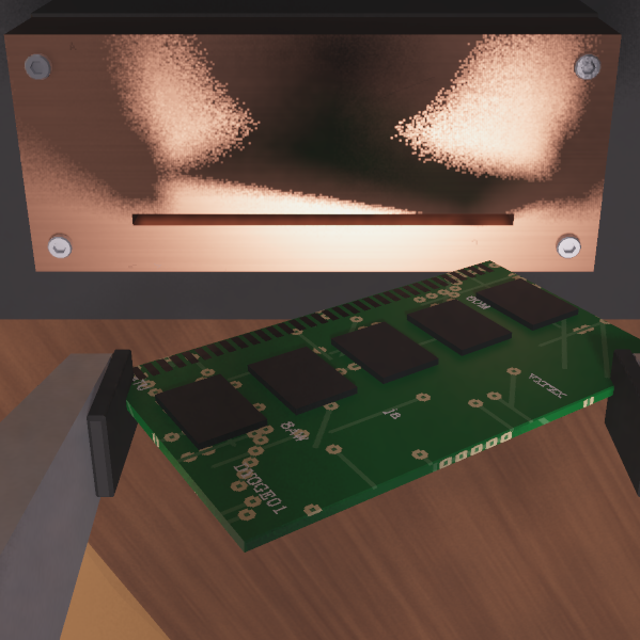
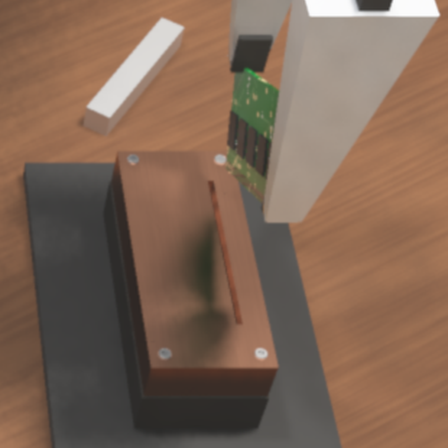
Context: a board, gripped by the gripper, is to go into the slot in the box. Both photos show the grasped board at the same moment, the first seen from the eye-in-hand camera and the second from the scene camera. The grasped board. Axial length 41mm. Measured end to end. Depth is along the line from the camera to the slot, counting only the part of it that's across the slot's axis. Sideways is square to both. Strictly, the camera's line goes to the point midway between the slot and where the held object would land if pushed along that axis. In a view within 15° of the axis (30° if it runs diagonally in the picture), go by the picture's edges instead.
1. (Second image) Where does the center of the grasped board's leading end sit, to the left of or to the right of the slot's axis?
Right
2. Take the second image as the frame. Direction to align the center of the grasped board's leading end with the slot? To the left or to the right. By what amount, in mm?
Left, 3.2 mm
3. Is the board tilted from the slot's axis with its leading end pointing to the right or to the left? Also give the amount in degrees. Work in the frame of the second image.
Right, 11°
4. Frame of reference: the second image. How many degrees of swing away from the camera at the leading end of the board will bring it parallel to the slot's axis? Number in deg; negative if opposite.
32
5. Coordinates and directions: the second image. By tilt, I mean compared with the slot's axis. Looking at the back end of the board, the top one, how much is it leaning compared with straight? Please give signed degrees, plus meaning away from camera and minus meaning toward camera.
+32°
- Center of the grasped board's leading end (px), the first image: [319, 314]
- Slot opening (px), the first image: [323, 219]
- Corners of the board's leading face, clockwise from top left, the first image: [115, 371], [482, 261], [482, 269], [116, 381]
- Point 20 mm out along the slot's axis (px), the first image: [321, 263]
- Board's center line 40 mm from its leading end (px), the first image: [488, 439]
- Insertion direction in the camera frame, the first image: [0.00, -0.40, 0.92]
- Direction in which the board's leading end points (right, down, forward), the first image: [-0.55, -0.34, 0.76]
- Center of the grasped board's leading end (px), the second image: [251, 191]
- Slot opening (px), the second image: [224, 250]
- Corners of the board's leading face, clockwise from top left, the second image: [226, 170], [230, 170], [278, 216], [274, 216]
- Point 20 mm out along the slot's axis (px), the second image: [235, 214]
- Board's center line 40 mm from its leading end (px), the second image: [262, 81]
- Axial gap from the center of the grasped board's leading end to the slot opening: 32.4 mm
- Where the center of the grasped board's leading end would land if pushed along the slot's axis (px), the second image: [233, 250]
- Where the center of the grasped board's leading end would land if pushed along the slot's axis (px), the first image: [321, 236]
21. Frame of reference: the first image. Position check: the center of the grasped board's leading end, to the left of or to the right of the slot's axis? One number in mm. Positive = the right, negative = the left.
-0.2
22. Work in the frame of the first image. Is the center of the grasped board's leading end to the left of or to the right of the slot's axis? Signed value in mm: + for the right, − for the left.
-0.2
